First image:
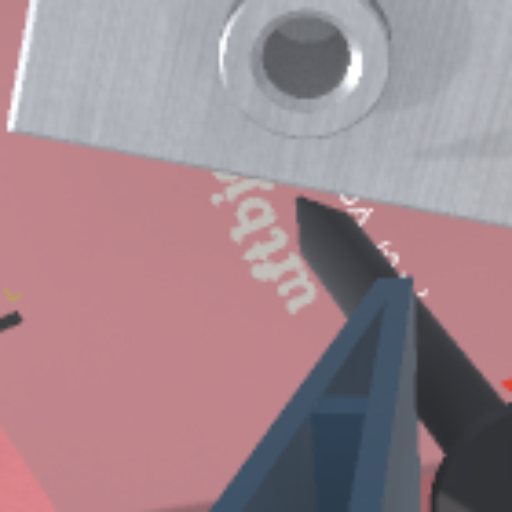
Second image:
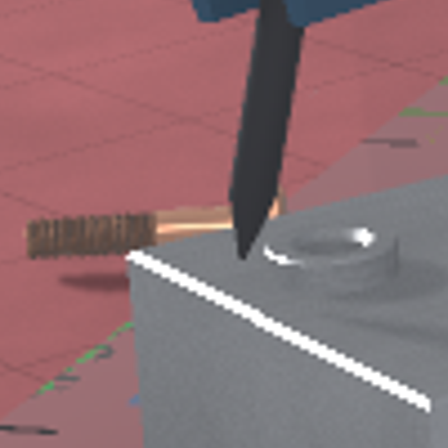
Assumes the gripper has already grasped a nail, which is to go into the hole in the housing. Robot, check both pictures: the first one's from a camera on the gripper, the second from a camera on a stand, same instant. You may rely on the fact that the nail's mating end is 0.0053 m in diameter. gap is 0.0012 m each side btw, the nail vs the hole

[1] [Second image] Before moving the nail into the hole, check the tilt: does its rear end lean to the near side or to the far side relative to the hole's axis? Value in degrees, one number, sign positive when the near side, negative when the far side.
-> 14

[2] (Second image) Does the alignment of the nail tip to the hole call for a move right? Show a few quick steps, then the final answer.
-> Leading end at (242, 257), hole at (331, 241)
Gap along the axis ≈ 1.4 mm
Pushed straight in, it lands at (243, 269)
Its miss has a component of 89.8 px left
Scale that way ≈ 8.99 px/mm
Offset = 89.8 / 8.99 = 10.0 mm
=> yes

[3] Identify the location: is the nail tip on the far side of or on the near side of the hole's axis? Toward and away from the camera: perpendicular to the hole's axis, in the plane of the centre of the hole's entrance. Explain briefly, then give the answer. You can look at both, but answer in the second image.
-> The second image: leading end at (242, 257), hole at (331, 241)
The first image: leading end at (299, 200), hole at (306, 61)
Let g be the gap along the axis, d the offset away from the second image's camera, and s the offset to the right in the second image
s ≈ -10.0 mm
In the second image it looks -1.0 mm out along the axis: 0.95 g + 0.3 d = -1.0
In the first image it looks -0.4 mm across the axis (right is positive): -0.78 d + 0.63 s = -0.4
Solving: g = 1.3 mm, d = -7.6 mm
=> near side

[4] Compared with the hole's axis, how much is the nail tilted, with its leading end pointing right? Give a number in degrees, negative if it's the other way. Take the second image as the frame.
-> -12
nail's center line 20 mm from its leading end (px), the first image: (380, 305)
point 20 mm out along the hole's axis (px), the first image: (304, 157)
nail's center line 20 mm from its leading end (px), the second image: (267, 101)
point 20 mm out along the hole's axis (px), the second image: (317, 69)
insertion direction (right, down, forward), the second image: [0.08, 0.97, 0.21]
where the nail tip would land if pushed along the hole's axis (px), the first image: (299, 193)
